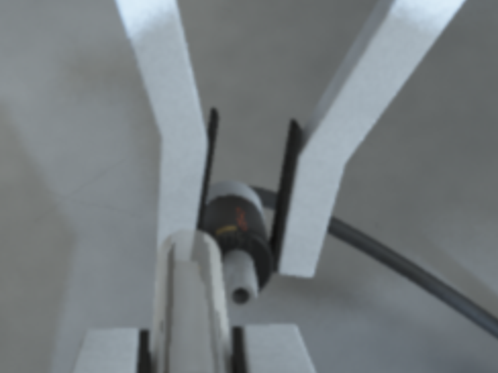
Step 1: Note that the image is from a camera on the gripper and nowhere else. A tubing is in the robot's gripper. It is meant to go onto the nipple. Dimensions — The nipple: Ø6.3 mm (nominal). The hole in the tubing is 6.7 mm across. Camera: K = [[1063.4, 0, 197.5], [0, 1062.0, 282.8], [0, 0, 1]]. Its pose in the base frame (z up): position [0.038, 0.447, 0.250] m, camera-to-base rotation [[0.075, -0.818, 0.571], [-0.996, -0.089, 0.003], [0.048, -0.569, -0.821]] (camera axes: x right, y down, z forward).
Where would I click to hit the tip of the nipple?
[240, 296]
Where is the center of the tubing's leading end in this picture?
[188, 258]
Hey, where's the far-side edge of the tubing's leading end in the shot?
[191, 287]
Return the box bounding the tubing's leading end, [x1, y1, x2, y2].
[157, 228, 220, 287]
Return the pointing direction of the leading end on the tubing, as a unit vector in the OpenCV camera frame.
[-0.02, -0.35, 0.94]
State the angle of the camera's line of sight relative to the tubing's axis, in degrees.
19
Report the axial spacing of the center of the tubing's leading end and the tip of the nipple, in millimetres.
9.7
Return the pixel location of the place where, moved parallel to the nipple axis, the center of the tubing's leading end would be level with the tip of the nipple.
[188, 239]
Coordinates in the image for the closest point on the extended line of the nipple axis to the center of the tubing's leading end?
[243, 318]
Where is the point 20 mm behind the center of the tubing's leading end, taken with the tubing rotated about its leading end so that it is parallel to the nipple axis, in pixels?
[189, 305]
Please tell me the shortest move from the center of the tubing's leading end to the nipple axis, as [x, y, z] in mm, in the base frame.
[-5.0, -9.6, -8.1]
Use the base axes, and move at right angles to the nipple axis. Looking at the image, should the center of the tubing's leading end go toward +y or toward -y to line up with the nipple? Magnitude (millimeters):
9.6 mm -y
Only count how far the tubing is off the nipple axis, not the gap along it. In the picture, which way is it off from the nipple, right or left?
left
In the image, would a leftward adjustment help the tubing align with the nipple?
No
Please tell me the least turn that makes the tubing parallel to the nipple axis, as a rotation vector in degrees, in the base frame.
[0, 0, 0]
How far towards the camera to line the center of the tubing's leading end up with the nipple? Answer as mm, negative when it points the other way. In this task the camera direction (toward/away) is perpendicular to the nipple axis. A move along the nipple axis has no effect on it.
-11.0
